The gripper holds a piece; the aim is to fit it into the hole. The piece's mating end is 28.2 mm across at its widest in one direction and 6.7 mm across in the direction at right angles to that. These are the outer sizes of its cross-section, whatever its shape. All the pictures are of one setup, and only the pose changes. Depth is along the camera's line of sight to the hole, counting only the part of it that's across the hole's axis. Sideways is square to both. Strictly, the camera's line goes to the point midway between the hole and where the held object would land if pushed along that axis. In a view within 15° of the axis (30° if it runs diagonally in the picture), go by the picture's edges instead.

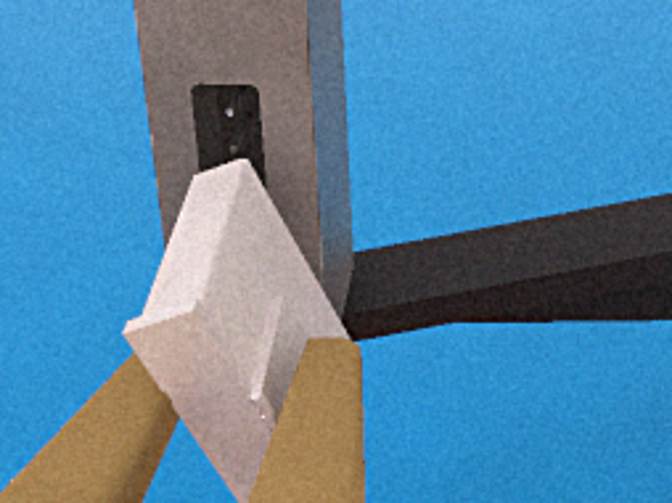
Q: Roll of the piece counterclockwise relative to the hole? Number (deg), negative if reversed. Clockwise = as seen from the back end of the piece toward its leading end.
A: +22
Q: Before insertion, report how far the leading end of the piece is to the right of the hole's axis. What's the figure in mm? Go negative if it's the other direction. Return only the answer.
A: +7
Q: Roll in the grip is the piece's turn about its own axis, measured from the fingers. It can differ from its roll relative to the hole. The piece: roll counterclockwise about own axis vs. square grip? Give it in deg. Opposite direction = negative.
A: +22
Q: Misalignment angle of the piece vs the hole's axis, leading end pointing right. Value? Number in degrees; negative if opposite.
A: -2
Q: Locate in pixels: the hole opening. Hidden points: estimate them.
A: (235, 206)
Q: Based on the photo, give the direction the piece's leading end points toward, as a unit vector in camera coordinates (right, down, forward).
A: [0.01, -0.58, 0.81]

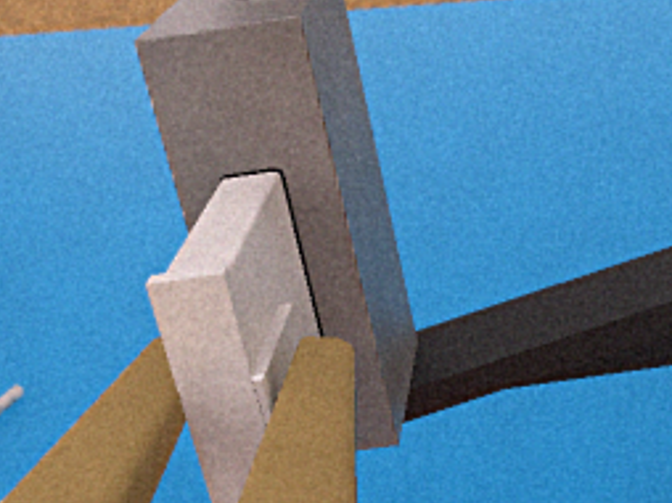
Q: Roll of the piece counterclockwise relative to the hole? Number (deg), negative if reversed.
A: 0
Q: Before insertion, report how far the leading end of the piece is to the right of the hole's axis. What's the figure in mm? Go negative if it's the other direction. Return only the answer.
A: 0
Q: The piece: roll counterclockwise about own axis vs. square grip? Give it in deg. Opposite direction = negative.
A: +10
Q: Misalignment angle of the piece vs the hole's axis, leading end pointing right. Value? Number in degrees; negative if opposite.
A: 0
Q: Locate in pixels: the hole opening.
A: (280, 290)
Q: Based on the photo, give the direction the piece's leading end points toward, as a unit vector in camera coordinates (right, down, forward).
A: [0.03, -0.43, 0.90]

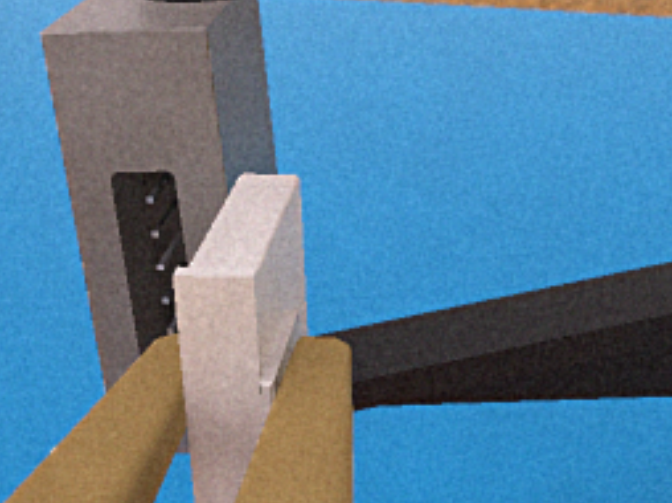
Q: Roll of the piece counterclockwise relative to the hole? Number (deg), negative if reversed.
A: -3
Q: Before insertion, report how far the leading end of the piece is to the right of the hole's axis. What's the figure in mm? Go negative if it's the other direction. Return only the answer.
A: +12
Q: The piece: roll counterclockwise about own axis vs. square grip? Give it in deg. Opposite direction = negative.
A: 0
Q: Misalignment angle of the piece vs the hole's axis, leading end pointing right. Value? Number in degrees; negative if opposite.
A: 0
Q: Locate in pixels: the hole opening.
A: (159, 289)
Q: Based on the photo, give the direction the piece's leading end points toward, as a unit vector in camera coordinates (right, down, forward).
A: [0.02, -0.43, 0.90]

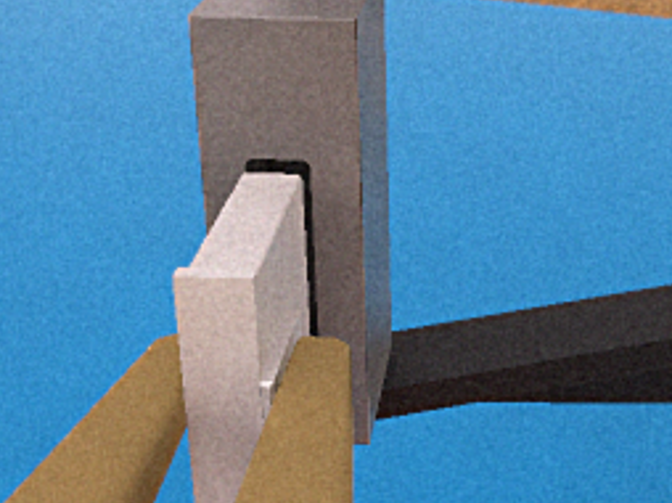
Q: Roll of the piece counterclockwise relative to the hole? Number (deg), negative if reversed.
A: 0
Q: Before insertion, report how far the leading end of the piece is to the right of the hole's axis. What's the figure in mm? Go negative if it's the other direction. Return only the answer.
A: 0
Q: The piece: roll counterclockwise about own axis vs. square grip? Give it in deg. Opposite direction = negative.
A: 0
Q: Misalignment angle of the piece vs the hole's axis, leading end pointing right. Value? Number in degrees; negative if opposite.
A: 0
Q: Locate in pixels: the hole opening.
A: (284, 277)
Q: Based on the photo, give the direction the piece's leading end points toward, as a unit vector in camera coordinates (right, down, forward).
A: [0.03, -0.43, 0.90]

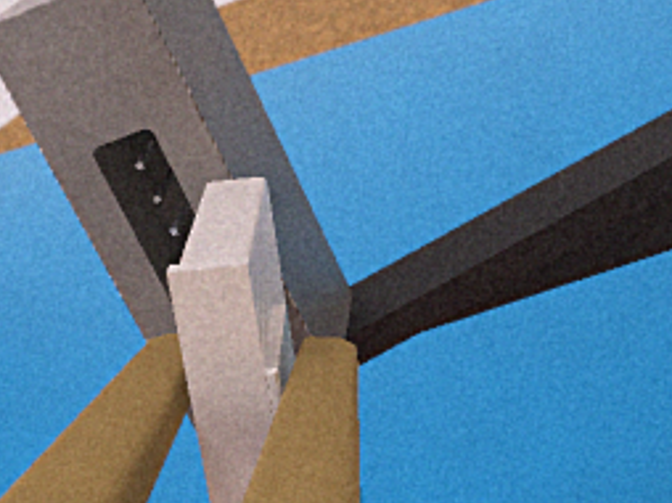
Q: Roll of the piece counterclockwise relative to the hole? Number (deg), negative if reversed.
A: -17
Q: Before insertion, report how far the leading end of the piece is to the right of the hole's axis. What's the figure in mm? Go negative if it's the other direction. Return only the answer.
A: +10
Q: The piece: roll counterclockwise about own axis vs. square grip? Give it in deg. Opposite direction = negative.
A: +5
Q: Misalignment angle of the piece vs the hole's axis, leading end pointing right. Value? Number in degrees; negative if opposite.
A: -3
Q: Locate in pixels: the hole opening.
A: (180, 253)
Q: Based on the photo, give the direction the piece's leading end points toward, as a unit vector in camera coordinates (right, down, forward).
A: [-0.09, -0.39, 0.92]

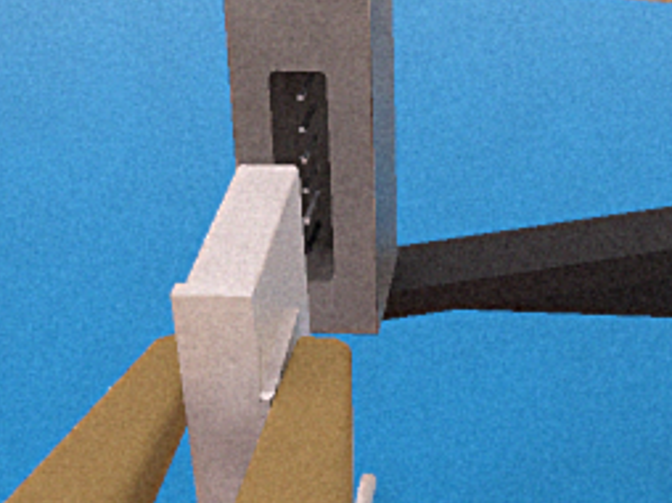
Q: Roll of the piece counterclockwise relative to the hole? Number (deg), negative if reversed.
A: 0
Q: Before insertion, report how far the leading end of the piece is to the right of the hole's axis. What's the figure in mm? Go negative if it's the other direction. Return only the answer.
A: +2
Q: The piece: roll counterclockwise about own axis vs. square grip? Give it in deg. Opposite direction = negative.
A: 0
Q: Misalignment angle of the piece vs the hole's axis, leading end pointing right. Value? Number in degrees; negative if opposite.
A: -2
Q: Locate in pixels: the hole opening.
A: (302, 179)
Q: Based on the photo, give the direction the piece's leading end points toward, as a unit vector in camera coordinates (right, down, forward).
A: [0.03, -0.51, 0.86]

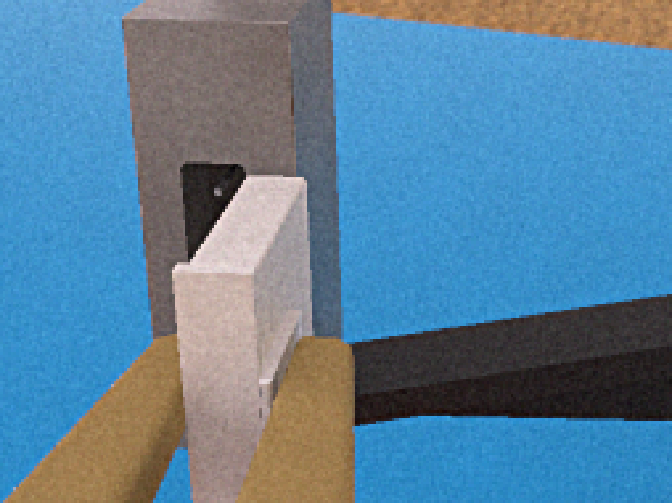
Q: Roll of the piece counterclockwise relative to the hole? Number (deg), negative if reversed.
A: 0
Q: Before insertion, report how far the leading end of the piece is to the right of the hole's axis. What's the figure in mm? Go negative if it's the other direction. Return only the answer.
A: +7
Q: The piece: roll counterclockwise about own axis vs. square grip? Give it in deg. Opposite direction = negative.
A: 0
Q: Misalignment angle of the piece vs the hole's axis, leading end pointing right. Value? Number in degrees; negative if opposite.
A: 0
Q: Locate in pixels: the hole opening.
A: (221, 283)
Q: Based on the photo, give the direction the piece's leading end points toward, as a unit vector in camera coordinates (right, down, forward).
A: [0.05, -0.41, 0.91]

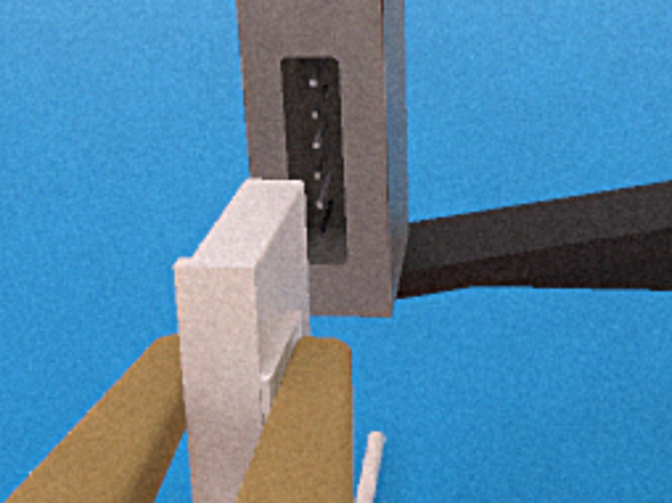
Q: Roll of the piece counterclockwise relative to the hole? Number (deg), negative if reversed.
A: 0
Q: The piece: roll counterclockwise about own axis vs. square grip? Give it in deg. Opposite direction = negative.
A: 0
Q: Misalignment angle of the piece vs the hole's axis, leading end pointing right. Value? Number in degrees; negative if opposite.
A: +2
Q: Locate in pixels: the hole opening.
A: (315, 165)
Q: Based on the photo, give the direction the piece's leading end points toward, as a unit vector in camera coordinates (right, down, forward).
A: [0.03, -0.38, 0.92]
